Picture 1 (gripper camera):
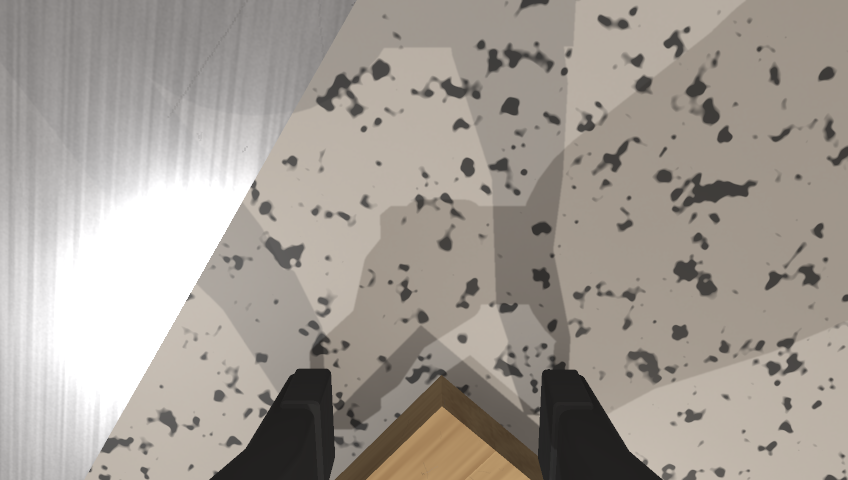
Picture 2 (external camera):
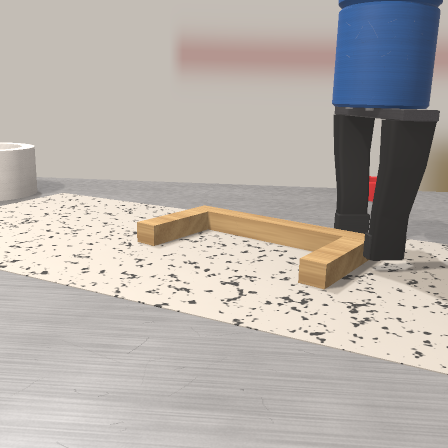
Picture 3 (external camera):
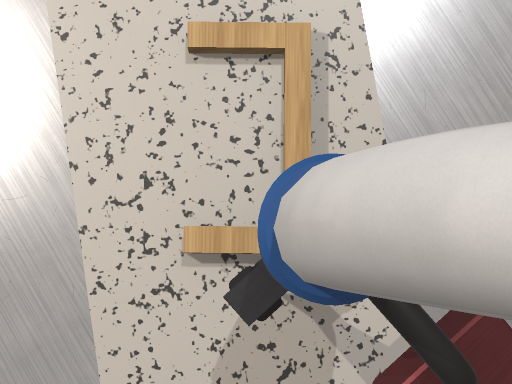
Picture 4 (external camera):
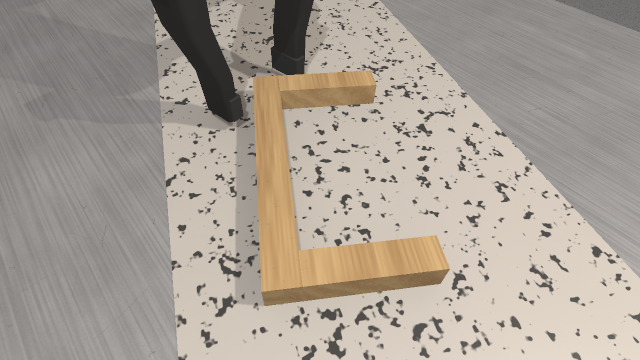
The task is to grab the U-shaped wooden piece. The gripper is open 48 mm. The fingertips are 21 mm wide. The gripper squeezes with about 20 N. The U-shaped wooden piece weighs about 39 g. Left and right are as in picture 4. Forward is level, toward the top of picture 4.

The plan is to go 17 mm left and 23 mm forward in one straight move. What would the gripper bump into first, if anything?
Nothing
